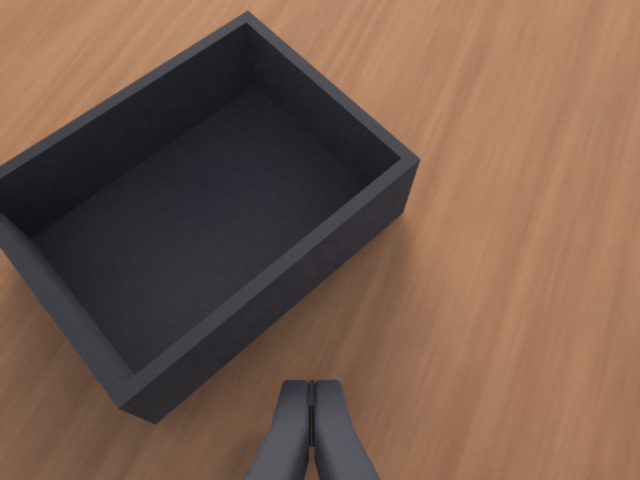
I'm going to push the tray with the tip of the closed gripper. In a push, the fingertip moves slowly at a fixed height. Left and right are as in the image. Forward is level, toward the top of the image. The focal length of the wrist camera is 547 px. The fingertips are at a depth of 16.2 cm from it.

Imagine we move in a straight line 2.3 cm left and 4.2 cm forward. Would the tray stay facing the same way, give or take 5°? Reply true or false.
true
